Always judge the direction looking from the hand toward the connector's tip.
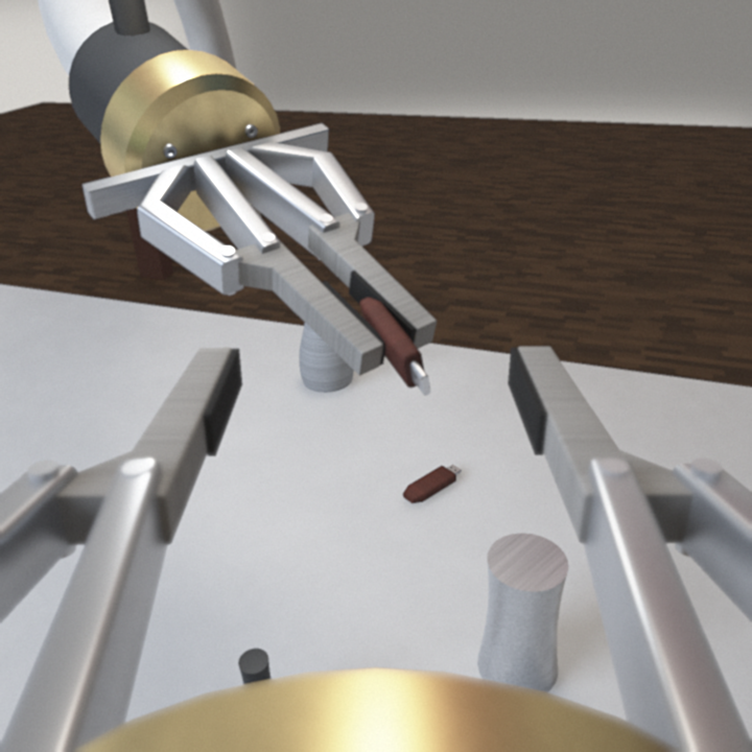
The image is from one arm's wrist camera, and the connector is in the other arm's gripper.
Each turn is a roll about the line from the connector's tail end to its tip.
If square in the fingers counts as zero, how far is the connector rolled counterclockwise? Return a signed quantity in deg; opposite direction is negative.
-13
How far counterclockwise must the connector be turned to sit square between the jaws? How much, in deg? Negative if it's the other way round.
+13
